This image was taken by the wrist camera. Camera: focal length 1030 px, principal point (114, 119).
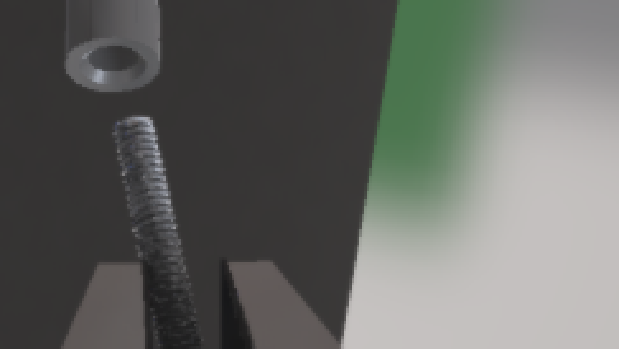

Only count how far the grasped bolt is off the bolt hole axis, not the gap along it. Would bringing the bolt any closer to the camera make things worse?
No

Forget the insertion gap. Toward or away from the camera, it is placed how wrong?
Too far away from the camera

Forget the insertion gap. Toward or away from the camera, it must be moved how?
Toward the camera

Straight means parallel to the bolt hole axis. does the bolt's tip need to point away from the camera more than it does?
yes

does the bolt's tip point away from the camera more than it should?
no

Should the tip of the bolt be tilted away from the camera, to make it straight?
Yes

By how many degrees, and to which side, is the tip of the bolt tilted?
10° to the left

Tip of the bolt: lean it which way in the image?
Right

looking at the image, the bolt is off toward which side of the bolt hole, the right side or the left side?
the right side

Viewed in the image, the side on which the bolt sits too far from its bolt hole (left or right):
Right

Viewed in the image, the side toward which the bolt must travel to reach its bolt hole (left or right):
Left
